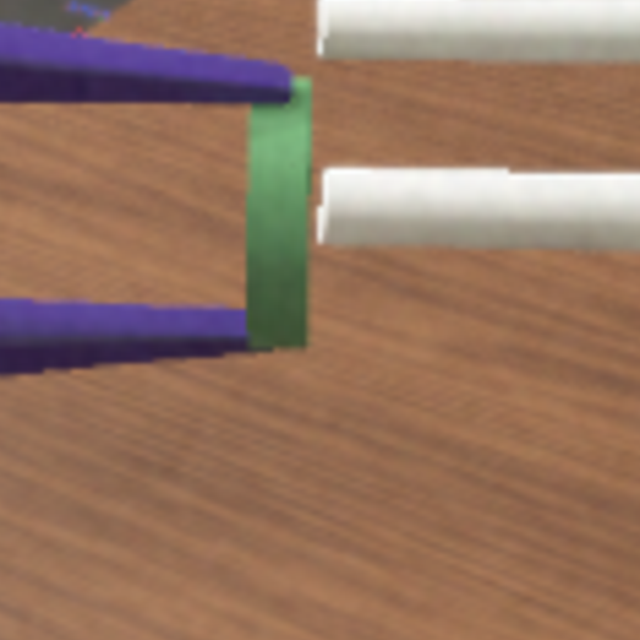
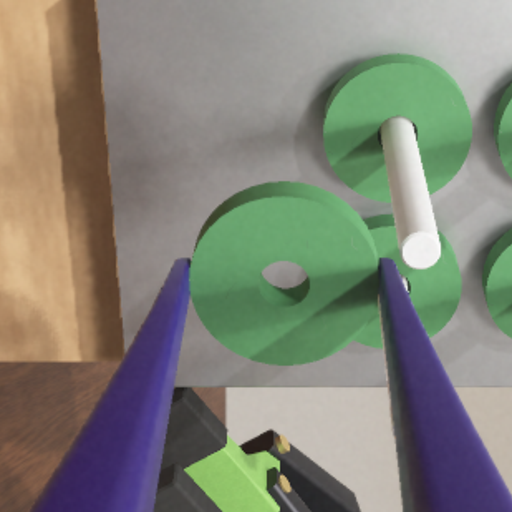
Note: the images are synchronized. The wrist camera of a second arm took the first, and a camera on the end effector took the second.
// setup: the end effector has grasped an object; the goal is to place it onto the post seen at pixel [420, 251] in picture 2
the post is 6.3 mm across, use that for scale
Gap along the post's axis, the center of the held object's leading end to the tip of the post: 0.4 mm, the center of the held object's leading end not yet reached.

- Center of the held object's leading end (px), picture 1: (309, 215)
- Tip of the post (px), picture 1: (319, 26)
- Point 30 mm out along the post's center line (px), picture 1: (12, 22)
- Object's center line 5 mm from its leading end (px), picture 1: (260, 214)
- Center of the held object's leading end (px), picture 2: (285, 265)
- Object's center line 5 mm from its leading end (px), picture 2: (284, 281)
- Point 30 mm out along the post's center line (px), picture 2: (440, 357)
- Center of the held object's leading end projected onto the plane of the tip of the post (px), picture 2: (285, 264)
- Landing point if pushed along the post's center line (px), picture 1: (313, 215)
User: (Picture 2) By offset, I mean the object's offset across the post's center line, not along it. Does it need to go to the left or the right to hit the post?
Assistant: right
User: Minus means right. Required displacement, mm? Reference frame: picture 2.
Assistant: -20.6 mm
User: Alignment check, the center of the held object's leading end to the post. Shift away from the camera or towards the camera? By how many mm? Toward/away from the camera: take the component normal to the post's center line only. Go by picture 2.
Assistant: Towards, 0.4 mm
